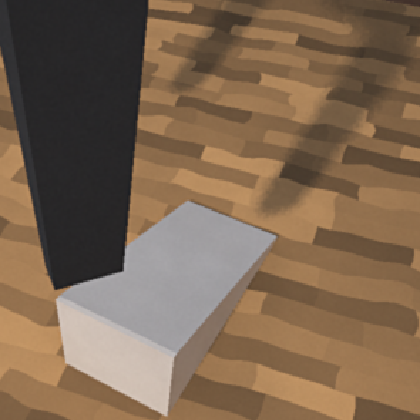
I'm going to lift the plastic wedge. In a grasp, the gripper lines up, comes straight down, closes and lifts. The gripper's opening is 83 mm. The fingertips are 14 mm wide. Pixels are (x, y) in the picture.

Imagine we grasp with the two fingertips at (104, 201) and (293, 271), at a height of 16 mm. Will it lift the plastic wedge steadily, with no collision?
No.
